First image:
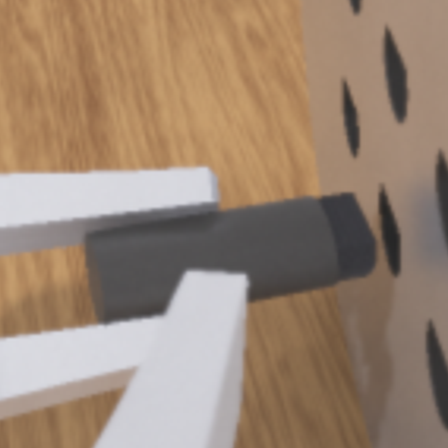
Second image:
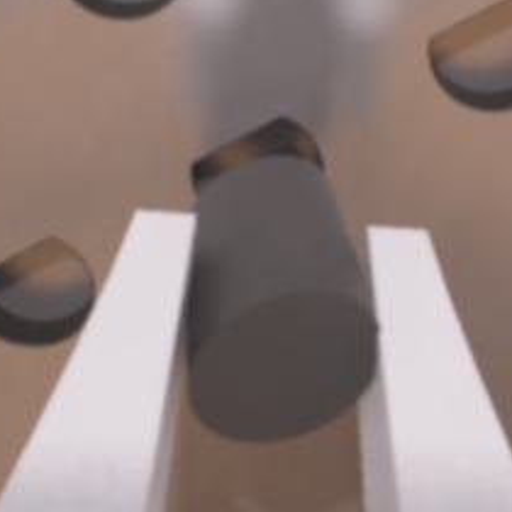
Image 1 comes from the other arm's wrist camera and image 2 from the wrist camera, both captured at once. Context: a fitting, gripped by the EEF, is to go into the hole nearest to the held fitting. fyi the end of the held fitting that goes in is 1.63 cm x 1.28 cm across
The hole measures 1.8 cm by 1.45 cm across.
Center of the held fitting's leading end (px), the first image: (362, 233)
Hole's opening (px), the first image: (389, 228)
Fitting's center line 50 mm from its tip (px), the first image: (99, 279)
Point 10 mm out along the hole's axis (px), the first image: (338, 235)
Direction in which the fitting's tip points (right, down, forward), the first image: [0.92, -0.09, 0.37]
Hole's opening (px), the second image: (257, 173)
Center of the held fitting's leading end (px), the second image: (256, 191)
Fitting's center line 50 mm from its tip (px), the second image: (285, 362)
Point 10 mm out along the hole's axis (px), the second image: (254, 207)
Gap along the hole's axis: 5.4 mm
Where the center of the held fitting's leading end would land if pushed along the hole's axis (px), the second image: (258, 173)
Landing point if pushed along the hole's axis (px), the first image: (389, 229)
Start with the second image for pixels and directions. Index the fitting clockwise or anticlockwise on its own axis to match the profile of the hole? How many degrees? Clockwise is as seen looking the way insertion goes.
Anticlockwise, 7°
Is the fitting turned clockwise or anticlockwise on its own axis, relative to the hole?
Clockwise
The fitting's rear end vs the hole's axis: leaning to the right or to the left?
Right
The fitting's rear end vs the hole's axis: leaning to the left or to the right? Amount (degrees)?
Right, 4°
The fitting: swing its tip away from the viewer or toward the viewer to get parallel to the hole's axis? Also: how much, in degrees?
Toward, 8°
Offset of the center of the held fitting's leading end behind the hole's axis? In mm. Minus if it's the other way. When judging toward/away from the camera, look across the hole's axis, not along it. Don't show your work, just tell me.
0.0
